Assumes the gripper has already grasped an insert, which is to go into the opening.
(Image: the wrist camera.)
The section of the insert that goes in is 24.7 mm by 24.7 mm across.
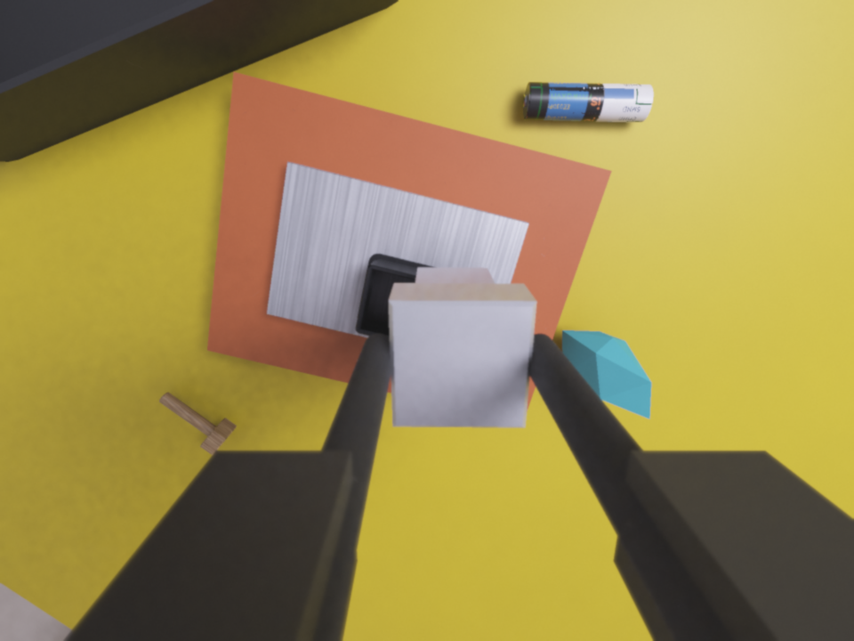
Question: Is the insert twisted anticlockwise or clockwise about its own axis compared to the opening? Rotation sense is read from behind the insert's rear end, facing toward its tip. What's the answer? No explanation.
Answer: anticlockwise
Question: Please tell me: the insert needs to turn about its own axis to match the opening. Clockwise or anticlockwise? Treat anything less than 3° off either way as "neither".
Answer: clockwise
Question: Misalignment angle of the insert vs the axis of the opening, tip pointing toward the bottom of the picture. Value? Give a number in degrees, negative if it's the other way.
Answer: -2.9
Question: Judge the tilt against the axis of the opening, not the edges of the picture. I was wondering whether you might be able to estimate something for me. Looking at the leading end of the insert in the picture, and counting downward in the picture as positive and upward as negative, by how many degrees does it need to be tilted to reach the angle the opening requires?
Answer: +2.9°
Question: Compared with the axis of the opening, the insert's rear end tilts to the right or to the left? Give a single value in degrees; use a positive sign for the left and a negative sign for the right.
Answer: -0.9
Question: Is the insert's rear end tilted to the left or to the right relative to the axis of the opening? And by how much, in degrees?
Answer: 0.9° right
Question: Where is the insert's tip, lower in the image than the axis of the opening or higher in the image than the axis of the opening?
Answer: higher
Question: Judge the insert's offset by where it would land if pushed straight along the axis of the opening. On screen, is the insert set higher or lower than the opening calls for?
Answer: higher
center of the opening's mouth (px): [396, 307]
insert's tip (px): [451, 300]
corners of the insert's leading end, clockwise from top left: [417, 267], [487, 267], [484, 332], [418, 332]
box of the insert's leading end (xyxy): [417, 267, 487, 332]
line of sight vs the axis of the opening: 16.6°
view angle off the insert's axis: 17.8°
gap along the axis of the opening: 11.2 mm
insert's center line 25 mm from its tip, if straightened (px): [453, 321]
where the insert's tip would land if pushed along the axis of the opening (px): [450, 293]
